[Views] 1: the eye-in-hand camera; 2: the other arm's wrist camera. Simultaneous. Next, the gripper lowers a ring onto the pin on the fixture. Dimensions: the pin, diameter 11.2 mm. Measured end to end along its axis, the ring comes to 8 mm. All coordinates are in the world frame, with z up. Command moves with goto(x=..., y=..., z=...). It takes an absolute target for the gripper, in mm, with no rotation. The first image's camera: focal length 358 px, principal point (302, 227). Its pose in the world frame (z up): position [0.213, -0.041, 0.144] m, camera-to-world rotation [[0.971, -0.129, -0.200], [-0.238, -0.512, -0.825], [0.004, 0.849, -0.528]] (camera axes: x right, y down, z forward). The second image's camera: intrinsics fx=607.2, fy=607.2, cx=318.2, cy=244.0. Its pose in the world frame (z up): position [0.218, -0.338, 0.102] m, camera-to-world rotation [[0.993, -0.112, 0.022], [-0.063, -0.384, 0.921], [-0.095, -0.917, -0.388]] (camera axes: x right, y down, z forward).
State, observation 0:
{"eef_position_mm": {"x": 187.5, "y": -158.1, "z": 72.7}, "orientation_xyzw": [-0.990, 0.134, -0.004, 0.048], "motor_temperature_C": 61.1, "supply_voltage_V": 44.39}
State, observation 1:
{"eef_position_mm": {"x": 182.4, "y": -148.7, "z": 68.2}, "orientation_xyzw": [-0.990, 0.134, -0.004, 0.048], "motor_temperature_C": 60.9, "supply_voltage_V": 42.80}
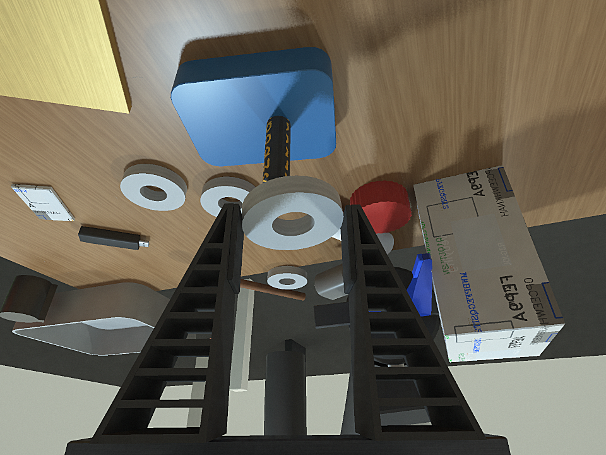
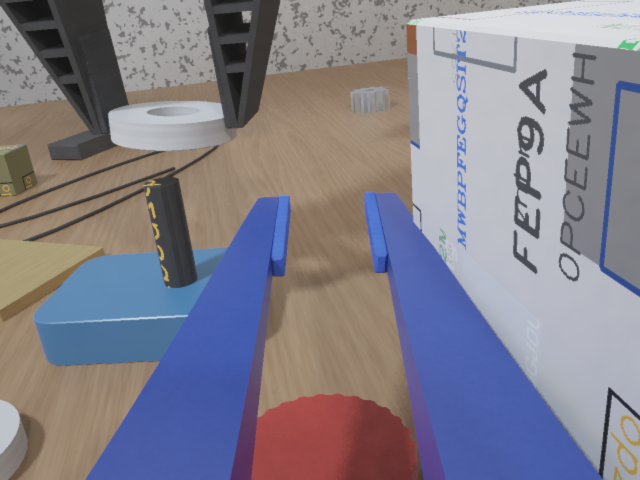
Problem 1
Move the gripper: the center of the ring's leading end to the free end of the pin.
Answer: goto(x=175.4, y=-149.6, z=54.4)

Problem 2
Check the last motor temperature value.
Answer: 60.9 C
